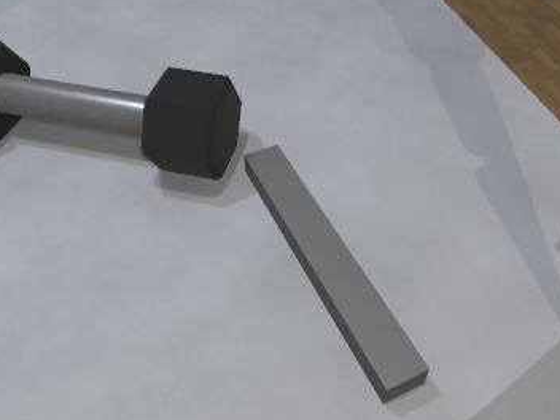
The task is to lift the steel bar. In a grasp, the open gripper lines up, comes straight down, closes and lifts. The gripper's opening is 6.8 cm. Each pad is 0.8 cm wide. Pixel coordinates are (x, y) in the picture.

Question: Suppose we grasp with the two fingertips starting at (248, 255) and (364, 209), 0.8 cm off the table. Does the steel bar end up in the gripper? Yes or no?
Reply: Yes
